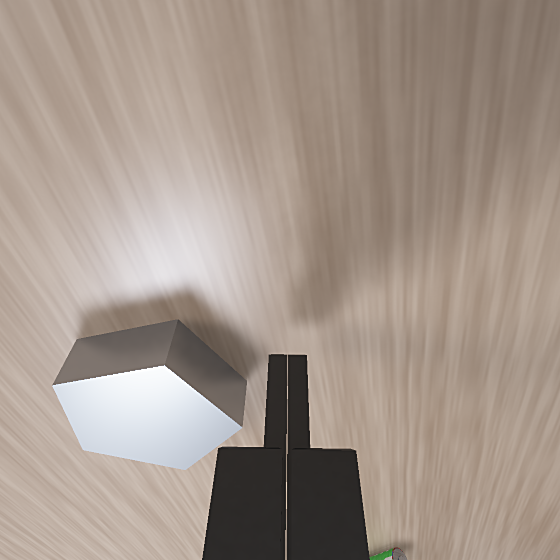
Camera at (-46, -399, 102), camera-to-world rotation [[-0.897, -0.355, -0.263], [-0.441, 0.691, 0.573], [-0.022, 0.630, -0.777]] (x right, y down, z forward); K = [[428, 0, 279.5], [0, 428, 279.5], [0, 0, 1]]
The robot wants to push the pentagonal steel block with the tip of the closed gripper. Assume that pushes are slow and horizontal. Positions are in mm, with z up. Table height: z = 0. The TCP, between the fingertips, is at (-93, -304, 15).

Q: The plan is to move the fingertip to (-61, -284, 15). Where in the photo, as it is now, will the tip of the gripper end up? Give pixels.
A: (169, 374)

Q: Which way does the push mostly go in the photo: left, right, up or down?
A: left

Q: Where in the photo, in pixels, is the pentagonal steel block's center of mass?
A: (153, 399)

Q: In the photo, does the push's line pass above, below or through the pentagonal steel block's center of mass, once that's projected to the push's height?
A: Above it

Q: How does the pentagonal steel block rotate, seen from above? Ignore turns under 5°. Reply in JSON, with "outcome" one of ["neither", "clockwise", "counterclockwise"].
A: {"outcome": "counterclockwise"}

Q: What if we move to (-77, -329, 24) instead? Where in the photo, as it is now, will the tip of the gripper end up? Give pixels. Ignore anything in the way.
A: (272, 321)

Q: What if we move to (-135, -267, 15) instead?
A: (339, 455)
